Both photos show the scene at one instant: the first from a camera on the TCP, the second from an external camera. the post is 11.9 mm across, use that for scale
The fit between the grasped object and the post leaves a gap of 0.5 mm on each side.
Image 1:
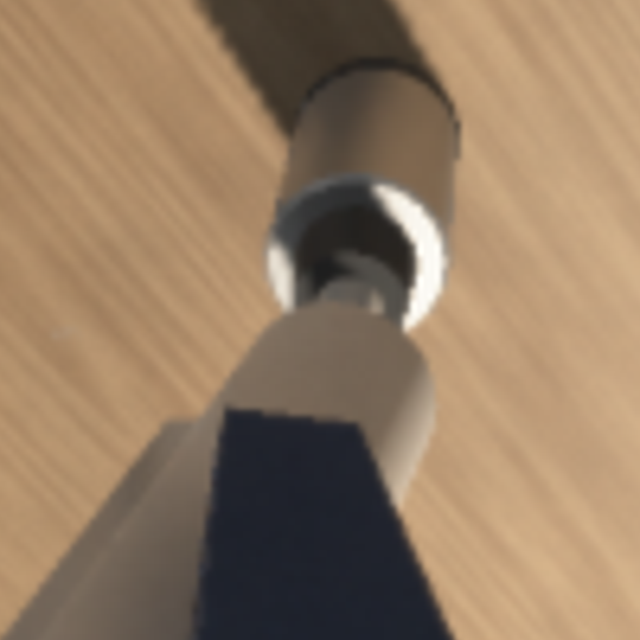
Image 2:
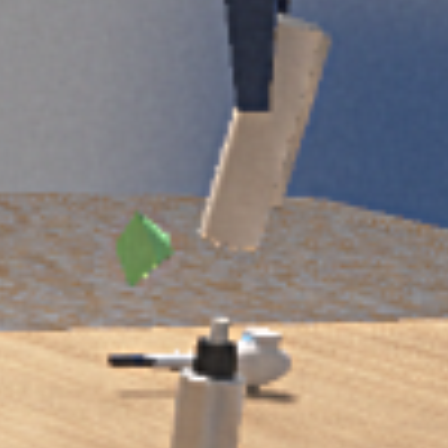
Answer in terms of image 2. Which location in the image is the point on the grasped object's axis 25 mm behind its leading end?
[256, 145]
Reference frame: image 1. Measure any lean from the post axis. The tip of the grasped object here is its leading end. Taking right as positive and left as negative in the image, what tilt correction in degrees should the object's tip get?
-9°
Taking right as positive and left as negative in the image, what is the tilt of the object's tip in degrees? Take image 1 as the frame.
9°
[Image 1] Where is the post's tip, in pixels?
[343, 338]
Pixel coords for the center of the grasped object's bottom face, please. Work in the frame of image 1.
[337, 396]
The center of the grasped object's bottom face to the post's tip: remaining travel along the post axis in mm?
21.4 mm
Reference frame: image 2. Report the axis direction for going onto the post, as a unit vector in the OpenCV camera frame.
[-0.11, 0.96, 0.26]
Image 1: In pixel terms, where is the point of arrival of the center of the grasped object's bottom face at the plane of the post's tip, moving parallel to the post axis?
[357, 273]
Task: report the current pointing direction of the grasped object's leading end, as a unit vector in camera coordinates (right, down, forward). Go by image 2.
[-0.25, 0.90, 0.36]
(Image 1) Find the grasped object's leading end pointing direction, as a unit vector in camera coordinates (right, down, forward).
[0.28, -0.51, 0.81]
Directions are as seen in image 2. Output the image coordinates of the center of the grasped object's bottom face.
[228, 239]
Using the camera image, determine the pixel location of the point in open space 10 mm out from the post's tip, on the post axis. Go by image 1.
[334, 394]
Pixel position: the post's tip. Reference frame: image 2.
[220, 318]
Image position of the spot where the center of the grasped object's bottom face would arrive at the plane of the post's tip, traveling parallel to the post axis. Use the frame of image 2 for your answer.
[217, 322]
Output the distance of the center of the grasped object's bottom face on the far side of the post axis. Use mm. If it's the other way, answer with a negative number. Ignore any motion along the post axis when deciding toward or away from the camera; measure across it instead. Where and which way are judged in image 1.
-6.4
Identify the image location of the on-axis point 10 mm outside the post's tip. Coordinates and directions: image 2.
[225, 280]
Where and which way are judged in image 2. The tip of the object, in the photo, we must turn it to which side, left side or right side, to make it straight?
right
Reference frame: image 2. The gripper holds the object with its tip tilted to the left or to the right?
The tip is tilted to the left.
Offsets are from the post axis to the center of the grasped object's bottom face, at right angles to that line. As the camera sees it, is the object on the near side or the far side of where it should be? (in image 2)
the near side
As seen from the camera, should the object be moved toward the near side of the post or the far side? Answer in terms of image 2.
far
